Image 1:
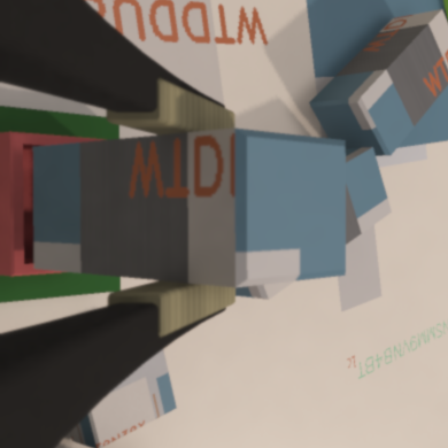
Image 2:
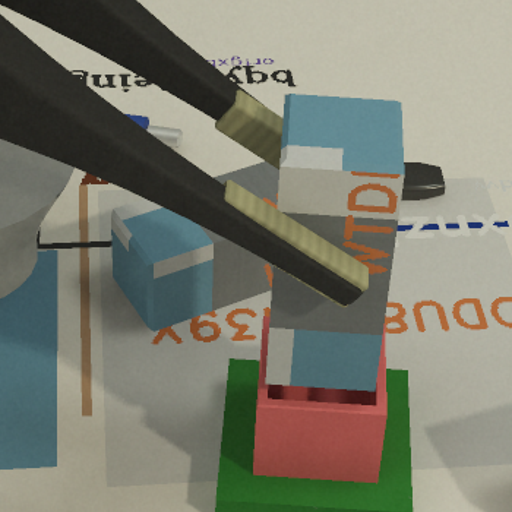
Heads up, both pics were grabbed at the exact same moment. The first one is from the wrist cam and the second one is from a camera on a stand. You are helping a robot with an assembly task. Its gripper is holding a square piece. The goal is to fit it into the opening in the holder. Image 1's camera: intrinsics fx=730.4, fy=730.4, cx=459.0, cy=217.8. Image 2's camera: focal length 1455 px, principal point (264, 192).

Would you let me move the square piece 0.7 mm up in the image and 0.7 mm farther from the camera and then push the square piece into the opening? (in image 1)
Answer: Yes. It's already straight, so go ahead.
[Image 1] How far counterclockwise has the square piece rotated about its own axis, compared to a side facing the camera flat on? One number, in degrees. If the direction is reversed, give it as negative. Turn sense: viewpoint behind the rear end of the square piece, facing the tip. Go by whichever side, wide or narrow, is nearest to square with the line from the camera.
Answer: 0
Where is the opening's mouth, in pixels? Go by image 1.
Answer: (83, 204)
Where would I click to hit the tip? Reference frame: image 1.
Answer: (89, 207)
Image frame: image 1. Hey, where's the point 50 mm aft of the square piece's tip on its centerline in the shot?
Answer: (251, 207)
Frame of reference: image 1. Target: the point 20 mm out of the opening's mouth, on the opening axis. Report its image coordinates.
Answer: (137, 204)
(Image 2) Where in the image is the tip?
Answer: (320, 352)
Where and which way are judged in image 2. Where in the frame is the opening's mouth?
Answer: (323, 362)
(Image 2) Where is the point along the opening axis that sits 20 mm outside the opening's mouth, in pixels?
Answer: (329, 297)
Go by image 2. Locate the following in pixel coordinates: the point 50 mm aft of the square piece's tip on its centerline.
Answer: (338, 175)
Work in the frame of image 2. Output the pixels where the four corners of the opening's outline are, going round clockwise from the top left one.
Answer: (272, 322), (375, 328), (376, 405), (267, 398)
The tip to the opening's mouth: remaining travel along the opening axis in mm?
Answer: 4.0 mm
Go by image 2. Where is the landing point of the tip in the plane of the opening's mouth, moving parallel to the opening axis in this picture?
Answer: (319, 365)
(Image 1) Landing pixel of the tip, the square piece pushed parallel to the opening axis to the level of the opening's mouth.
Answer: (79, 207)
